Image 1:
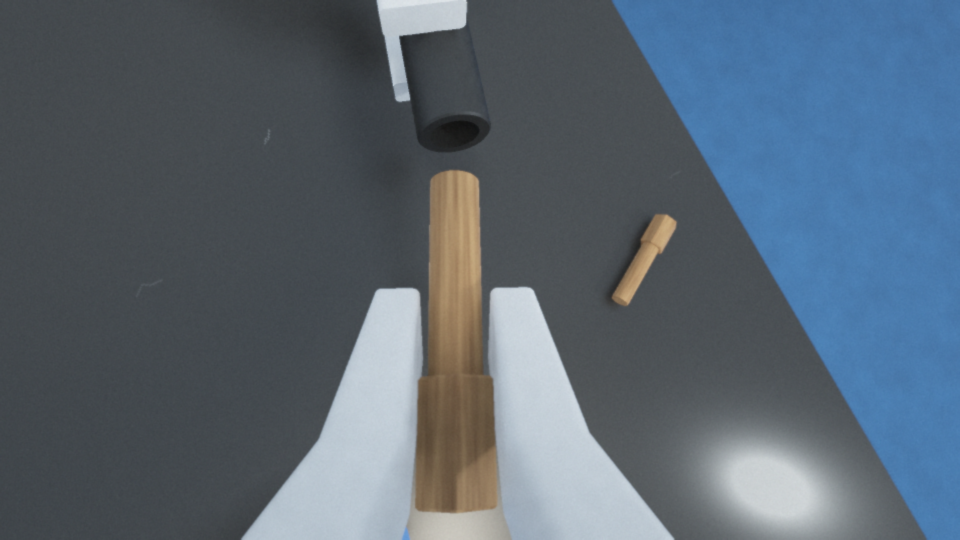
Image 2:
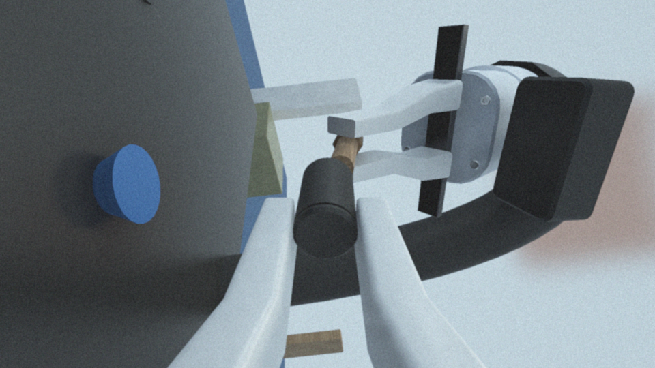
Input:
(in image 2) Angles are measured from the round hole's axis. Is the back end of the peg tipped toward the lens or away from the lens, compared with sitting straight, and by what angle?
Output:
Away from the lens, 10°
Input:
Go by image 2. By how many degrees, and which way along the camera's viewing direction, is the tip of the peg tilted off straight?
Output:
10° toward the camera
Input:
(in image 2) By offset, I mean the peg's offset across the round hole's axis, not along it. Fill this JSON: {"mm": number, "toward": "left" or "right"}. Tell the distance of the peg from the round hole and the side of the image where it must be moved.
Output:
{"mm": 4, "toward": "left"}
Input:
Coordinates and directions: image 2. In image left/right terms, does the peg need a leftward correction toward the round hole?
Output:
Yes
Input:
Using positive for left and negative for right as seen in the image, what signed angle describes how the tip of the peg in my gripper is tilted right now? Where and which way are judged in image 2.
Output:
6°
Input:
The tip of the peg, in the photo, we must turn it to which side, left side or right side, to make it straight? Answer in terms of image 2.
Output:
right
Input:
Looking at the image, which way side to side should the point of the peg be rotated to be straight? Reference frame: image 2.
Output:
Right
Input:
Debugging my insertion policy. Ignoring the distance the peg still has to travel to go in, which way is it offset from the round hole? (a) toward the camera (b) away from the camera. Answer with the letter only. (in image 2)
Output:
b
